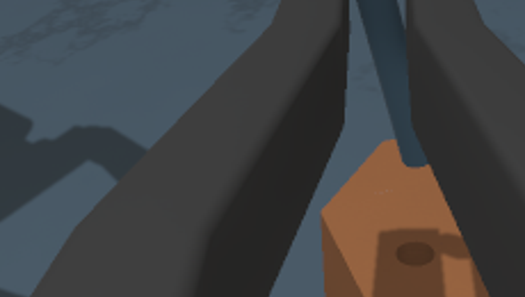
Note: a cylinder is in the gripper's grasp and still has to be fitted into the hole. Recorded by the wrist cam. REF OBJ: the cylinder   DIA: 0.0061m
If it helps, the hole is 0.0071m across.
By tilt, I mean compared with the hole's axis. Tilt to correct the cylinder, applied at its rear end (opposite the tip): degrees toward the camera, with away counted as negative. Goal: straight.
-5°
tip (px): (419, 156)
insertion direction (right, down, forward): [0.00, 0.92, 0.38]
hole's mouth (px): (415, 253)
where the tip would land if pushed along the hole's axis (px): (417, 247)
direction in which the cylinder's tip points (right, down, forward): [0.23, 0.87, 0.44]
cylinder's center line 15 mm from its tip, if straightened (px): (420, 79)

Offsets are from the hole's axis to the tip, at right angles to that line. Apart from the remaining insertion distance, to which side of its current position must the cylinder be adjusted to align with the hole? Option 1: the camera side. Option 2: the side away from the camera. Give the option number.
1

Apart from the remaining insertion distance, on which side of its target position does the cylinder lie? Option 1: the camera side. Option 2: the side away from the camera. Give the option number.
2

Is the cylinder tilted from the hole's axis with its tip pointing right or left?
right

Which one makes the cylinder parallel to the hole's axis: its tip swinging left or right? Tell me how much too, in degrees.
left, 13°
